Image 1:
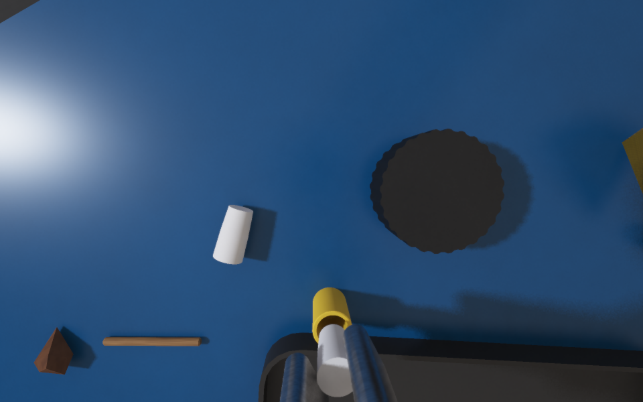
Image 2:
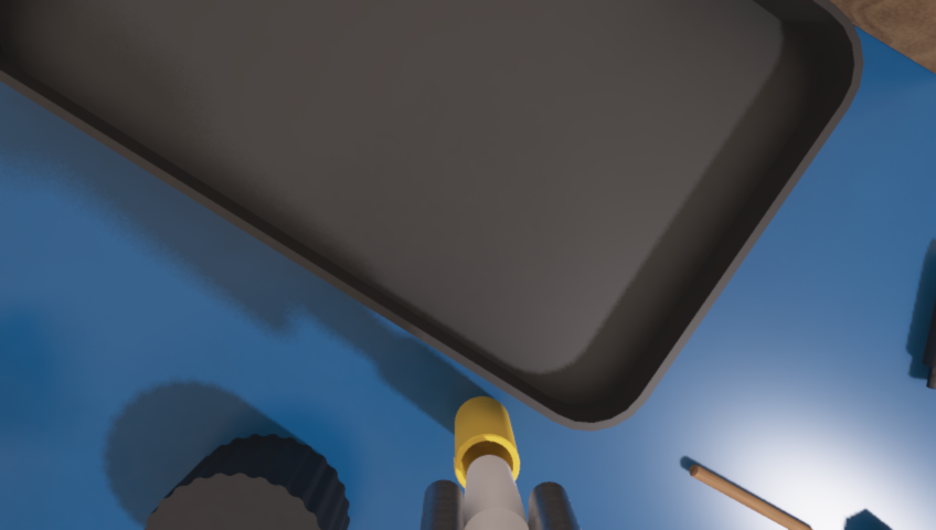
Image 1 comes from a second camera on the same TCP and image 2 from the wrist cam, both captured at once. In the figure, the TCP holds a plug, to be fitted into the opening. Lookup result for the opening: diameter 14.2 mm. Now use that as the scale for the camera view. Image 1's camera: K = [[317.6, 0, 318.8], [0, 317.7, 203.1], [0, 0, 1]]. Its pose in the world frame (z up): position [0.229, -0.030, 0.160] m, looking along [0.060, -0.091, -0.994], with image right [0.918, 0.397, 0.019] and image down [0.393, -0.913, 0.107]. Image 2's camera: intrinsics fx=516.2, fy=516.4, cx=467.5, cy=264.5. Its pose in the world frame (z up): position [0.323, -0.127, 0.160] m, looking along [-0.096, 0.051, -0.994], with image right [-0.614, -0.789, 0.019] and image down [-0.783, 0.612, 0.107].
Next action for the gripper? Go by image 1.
It's lined up and straight, so guide it straight in.
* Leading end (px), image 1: x=333, y=337
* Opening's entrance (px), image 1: x=332, y=330
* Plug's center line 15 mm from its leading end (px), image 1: x=335, y=358
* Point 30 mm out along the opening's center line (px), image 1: x=338, y=374
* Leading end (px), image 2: x=489, y=476
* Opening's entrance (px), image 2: x=487, y=466
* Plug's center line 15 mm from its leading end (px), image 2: x=493, y=510
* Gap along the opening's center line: 0.6 cm
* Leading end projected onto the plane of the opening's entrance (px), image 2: x=487, y=466
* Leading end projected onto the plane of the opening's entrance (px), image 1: x=332, y=330
